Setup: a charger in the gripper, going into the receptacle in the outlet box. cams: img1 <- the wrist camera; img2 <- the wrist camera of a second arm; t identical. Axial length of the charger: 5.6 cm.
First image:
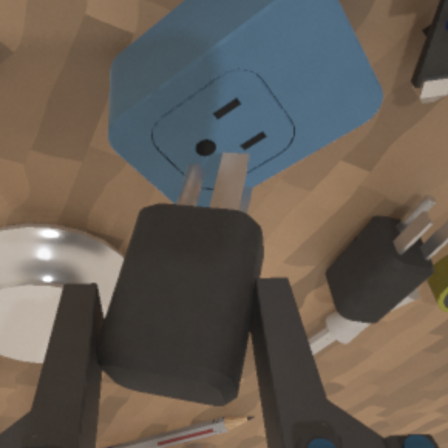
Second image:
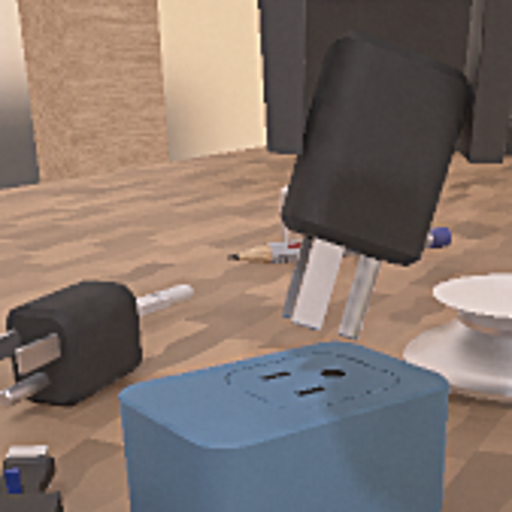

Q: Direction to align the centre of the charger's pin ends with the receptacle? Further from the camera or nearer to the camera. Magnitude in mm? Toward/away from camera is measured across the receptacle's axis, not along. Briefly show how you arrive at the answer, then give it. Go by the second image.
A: The second image: tip at (322,329), receptacle at (311,378)
The first image: tip at (219,169), receptacle at (224,136)
Let g be the gap along the axis, d the offset away from the second image's camera, and s the offset to the right in the second image
s ≈ 2.3 mm
In the second image it looks 10.4 mm out along the axis: 0.95 g + 0.32 d = 10.4
In the first image it looks 7.8 mm out along the axis: 0.61 g + 0.77 d - 0.17 s = 7.8
Solving: g = 10.0 mm, d = 2.7 mm
Answer: nearer, 2.7 mm

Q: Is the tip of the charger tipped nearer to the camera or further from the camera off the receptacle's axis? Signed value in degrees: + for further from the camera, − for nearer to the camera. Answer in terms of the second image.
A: -12

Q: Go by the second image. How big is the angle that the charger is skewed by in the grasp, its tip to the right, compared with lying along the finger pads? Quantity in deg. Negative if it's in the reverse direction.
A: -15

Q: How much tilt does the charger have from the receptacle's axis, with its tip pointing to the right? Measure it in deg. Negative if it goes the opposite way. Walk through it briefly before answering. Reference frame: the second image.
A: Tip at (322,329)
50 mm back along its center line: (392,92)
If it were straight, that would be at (320,74)
The difference has a component of 74.2 px to the right
At about 5.06 px/mm, that's 74.2 / 5.06 = 14.7 mm
Its back end leans asin(14.7 / 50) = 17° that way, so its tip points to the left
Answer: -17

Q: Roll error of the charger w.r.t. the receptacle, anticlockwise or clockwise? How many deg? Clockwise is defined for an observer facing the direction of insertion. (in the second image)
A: clockwise, 28°

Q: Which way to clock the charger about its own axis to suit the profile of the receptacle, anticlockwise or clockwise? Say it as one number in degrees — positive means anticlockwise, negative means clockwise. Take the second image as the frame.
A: +28
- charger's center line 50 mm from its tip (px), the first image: (171,357)
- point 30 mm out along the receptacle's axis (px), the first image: (239,219)
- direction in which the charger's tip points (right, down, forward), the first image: [0.22, -0.88, 0.42]
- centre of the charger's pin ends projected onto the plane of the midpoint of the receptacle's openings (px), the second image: (322,374)
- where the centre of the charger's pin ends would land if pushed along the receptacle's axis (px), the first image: (214,144)

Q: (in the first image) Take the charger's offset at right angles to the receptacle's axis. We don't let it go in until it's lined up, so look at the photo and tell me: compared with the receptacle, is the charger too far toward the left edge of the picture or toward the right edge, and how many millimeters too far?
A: Toward the left edge, 2.7 mm
